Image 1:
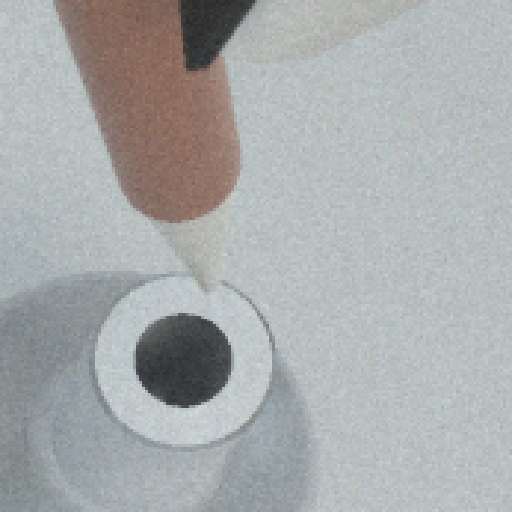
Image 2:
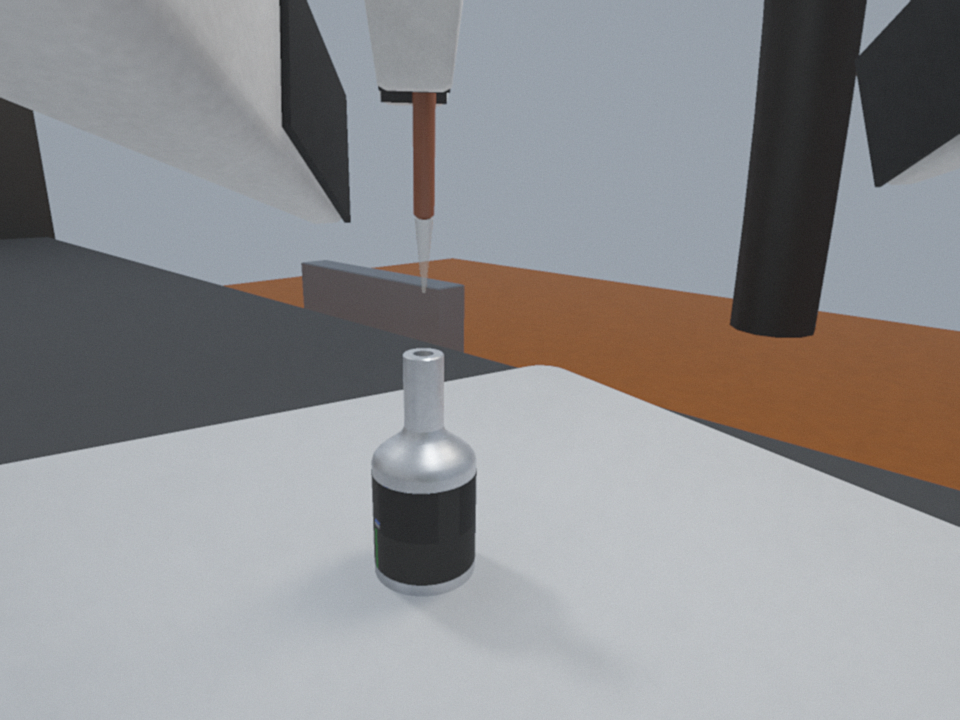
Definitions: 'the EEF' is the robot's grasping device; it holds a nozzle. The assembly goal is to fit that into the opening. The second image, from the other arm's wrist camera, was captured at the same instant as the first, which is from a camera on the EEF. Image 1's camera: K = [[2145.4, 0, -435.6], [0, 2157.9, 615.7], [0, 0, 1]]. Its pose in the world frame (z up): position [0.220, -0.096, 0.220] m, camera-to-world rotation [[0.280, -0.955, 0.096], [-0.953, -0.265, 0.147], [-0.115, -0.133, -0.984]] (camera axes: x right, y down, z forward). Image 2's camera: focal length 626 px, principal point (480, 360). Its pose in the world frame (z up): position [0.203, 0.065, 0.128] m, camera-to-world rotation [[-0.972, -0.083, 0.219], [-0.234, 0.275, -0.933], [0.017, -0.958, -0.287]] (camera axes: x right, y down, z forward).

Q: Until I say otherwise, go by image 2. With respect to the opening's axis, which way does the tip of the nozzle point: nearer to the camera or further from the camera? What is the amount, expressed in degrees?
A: 14° further

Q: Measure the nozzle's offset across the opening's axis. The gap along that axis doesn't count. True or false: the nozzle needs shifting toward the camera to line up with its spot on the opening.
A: False
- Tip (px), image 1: (210, 284)
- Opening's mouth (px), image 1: (183, 360)
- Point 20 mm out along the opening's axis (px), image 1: (241, 274)
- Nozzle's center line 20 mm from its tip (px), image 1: (184, 184)
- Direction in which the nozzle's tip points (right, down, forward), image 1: [0.35, 0.11, 0.93]
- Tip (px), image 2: (423, 292)
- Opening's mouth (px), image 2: (423, 353)
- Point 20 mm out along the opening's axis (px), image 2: (422, 288)
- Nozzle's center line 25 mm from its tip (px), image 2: (423, 208)
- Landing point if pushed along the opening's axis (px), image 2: (424, 354)
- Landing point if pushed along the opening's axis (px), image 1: (159, 366)
